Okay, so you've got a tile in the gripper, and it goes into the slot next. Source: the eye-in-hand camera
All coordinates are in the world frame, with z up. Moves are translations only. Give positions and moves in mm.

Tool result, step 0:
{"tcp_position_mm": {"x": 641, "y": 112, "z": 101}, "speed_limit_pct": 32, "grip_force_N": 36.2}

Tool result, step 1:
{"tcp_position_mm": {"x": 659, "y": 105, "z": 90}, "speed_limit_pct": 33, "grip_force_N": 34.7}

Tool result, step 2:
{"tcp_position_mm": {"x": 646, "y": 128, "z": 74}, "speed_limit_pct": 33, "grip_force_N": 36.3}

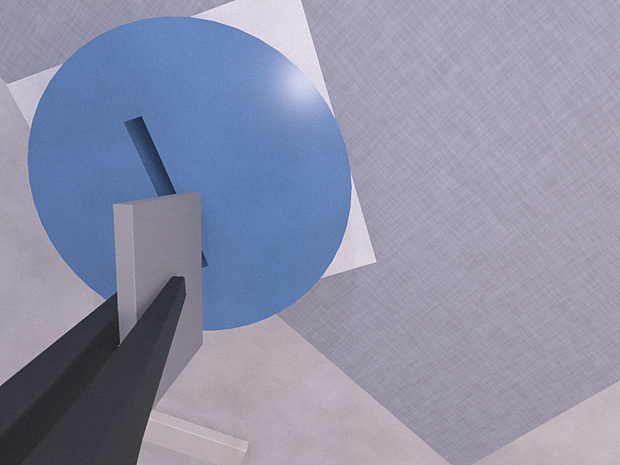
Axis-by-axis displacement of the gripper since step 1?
{"x": -13, "y": 23, "z": -16}

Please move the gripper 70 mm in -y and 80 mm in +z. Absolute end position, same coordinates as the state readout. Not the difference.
{"x": 646, "y": 58, "z": 154}
